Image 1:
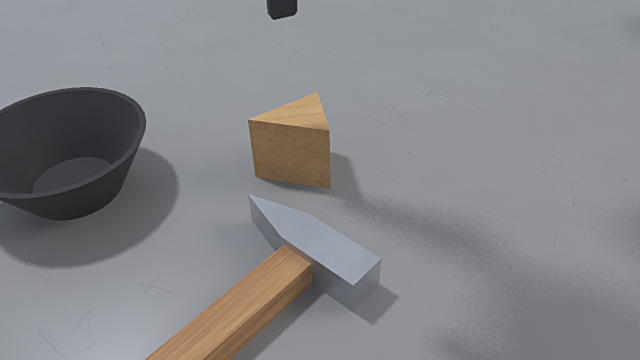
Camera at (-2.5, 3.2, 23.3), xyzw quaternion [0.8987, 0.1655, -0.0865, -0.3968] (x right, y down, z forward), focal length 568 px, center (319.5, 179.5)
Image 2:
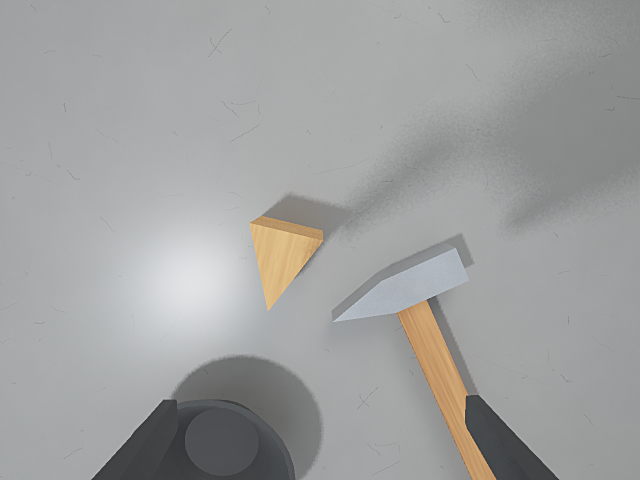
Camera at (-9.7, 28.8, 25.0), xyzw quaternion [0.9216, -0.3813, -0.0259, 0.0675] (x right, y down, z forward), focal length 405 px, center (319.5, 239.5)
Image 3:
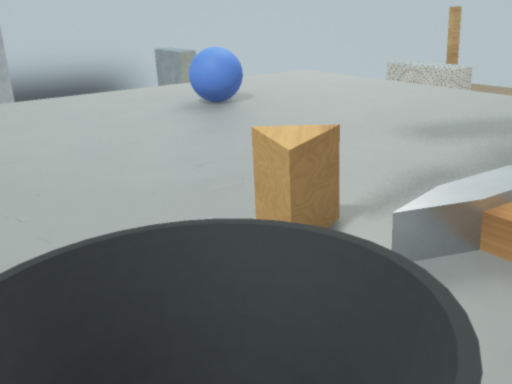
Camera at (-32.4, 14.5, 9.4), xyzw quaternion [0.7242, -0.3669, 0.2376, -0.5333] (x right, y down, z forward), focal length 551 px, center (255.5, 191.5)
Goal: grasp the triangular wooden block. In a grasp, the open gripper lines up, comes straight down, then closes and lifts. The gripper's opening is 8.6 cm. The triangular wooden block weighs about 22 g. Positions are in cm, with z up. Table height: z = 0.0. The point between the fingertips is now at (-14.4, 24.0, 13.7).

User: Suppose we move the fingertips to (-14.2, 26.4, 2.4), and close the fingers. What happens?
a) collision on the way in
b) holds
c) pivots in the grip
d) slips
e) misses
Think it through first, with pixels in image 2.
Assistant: Open fingertips: (216, 269) and (367, 267)
Their height above the table: 2.4 cm
Way in: clear.
The fingers overlap it by 2.0 cm from their tips.
Width at the pads: 2.2 cm
Once gripped, the pads press on it about 25° from head-on.
Weight: about 22 g
Center of mass: (283, 251), 0.9 cm horizontally from the middle of where it's gripped
The pads can hold that.
Answer: b

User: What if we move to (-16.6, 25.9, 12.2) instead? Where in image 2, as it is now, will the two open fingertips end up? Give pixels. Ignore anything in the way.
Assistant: (105, 391) and (359, 387)

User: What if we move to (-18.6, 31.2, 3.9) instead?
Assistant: (86, 269) and (248, 267)
